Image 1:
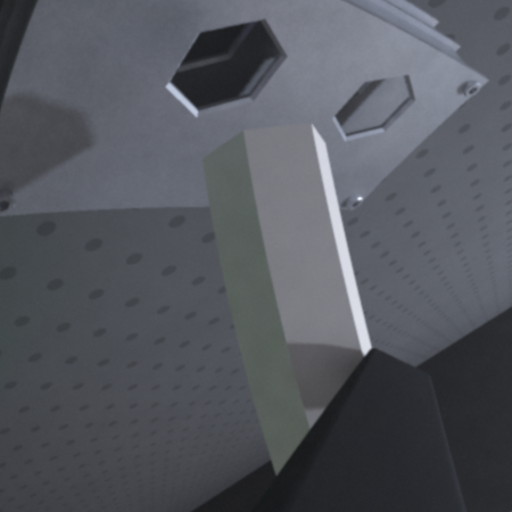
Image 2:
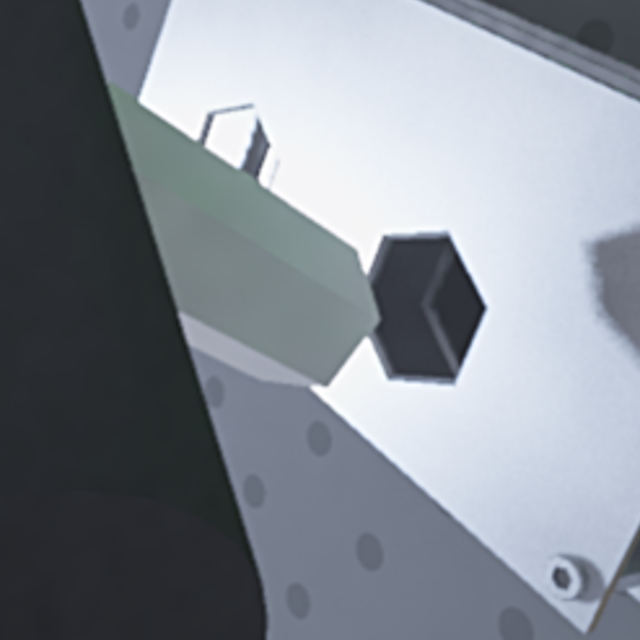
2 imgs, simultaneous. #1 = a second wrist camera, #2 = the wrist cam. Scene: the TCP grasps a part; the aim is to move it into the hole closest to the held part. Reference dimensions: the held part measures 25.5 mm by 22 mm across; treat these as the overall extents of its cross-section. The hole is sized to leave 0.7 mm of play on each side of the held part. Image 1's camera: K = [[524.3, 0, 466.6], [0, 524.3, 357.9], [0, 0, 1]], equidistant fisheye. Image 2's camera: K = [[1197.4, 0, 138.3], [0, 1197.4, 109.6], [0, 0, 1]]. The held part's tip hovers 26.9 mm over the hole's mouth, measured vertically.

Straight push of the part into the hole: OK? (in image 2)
No. Swing the part's rear end 19 degrees down in the image and 11 degrees farther from the camera, pivoting on its leading end. Shift the part 0.9 mm up in the image and 1.4 mm farther from the camera. Then slide it straight in.
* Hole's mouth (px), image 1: (228, 69)
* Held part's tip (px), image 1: (265, 149)
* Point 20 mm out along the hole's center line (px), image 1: (259, 127)
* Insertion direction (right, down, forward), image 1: [-0.53, -0.85, 0.09]
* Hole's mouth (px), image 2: (417, 307)
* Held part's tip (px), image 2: (309, 314)
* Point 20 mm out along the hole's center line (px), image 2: (333, 308)
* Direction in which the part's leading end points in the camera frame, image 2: [0.64, 0.43, 0.64]
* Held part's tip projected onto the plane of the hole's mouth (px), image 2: (424, 312)
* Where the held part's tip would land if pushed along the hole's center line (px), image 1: (222, 68)

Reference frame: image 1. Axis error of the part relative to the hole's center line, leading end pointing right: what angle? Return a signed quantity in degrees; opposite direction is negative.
17

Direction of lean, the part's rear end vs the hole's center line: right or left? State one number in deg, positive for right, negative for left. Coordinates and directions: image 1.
-17
